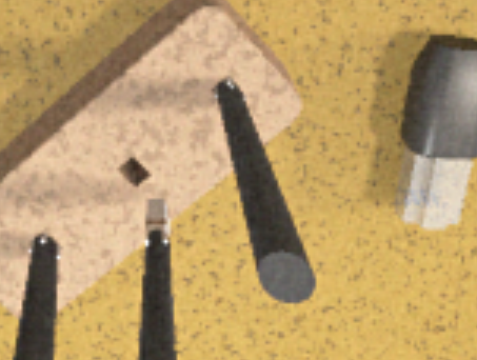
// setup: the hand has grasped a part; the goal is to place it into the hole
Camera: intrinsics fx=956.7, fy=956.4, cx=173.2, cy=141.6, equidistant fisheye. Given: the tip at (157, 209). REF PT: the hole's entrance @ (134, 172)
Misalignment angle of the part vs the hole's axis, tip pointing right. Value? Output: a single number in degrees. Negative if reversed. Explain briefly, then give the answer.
Tip at (157, 209)
30 mm back along its center line: (157, 308)
If it were straight, that would be at (167, 311)
The difference has a component of 9.9 px left
At about 7.25 px/mm, that's 9.9 / 7.25 = 1.4 mm
Its rear end leans asin(1.4 / 30) = 3° that way, so its tip points right
So: 3
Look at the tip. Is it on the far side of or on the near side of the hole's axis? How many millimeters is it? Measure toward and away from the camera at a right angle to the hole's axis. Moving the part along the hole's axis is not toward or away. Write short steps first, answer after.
Tip at (157, 209), hole at (134, 172)
Gap along the axis ≈ 7.2 mm
Pushed straight in, it lands at (155, 190)
Its miss has a component of 20.1 px to the far side
Scale that way ≈ 5.23 px/mm
Offset = 20.1 / 5.23 = 3.8 mm
So: 3.8 mm to the far side
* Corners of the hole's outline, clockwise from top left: (116, 169), (132, 155), (151, 174), (135, 187)
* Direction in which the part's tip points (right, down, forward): [-0.01, -0.39, 0.92]
